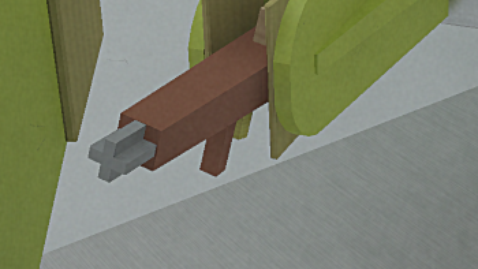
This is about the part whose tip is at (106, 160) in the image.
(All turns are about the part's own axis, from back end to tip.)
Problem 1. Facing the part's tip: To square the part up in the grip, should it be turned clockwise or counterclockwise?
counterclockwise
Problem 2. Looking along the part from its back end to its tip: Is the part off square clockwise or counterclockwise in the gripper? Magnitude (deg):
13° counterclockwise
